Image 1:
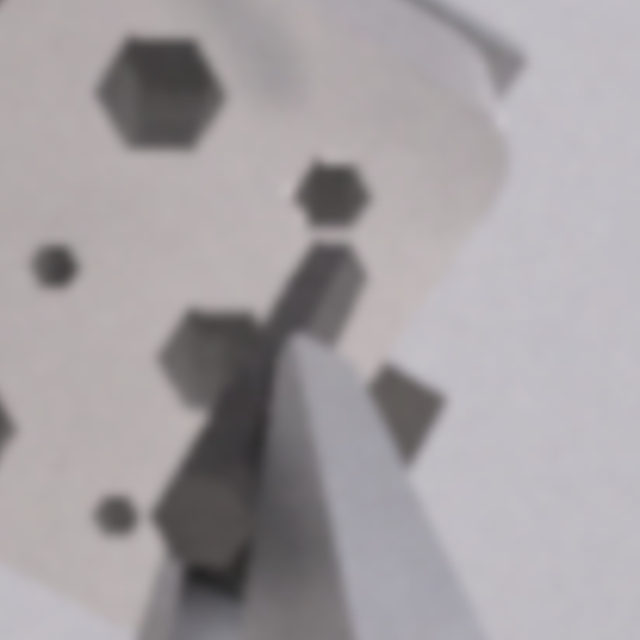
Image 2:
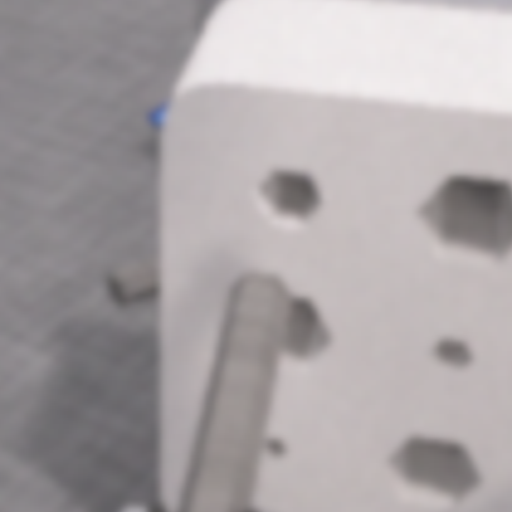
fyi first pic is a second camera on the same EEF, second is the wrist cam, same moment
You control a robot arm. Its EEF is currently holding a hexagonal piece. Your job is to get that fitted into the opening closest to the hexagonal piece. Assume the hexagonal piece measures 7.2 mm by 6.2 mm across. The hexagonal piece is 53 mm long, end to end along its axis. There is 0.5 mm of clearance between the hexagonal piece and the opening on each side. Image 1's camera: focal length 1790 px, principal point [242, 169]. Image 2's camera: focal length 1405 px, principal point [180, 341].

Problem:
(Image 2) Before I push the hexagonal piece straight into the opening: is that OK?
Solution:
No. Swing the hexagonal piece's tail end 3° left and 10° closer to the camera, pivoting on its leading end. Then guide it straight in.
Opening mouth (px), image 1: [330, 195]
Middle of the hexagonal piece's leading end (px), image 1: [331, 273]
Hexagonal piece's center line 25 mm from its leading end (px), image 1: [280, 369]
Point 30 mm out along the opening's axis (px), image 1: [331, 314]
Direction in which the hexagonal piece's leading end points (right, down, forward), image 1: [0.21, -0.25, 0.94]
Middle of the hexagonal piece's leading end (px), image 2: [261, 291]
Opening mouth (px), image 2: [290, 199]
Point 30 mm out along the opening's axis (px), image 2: [248, 339]
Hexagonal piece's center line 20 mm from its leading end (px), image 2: [232, 426]
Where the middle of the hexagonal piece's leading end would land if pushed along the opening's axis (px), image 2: [289, 198]
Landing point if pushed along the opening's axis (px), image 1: [330, 195]
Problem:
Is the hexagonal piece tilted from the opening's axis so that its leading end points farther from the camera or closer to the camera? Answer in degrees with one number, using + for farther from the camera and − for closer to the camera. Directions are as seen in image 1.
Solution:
5
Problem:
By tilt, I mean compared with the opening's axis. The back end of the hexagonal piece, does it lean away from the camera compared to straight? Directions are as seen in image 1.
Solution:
No
